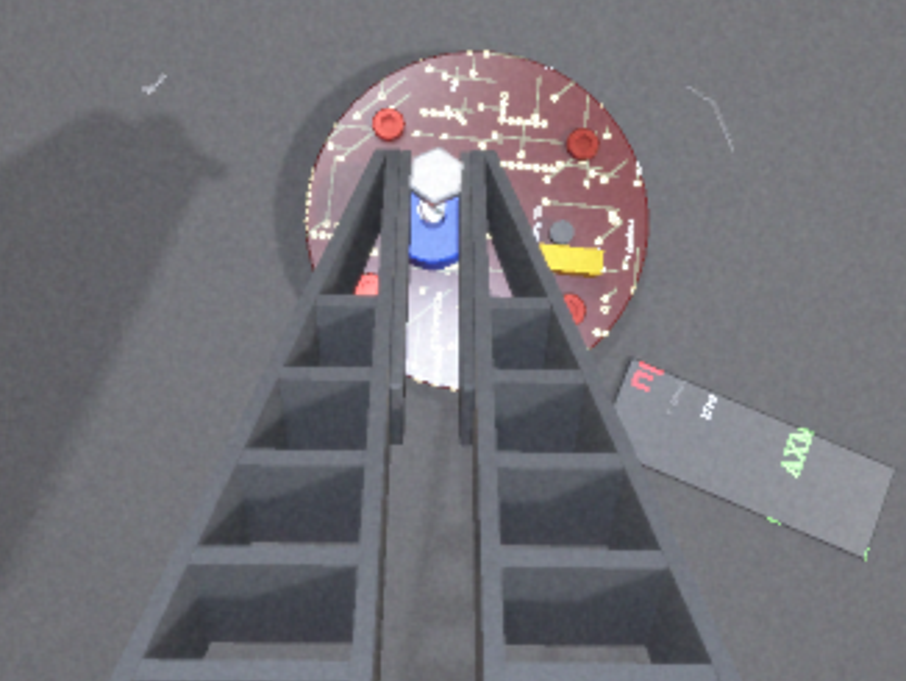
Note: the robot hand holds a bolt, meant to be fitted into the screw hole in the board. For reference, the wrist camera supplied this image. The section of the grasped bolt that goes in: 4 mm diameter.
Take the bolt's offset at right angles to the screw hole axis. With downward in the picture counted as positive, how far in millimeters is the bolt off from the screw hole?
+1.7 mm
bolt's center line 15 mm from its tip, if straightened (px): (430, 192)
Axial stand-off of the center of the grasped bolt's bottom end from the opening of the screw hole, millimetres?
Unclear when looking along the axis: probably 15 to 34 mm. A side view would settle it.
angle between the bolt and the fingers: 53°
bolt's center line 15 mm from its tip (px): (433, 189)
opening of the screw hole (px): (432, 216)
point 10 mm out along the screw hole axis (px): (432, 208)
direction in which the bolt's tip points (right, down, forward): [-0.04, 0.19, 0.98]
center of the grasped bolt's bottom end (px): (431, 208)
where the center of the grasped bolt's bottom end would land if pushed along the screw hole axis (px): (431, 226)
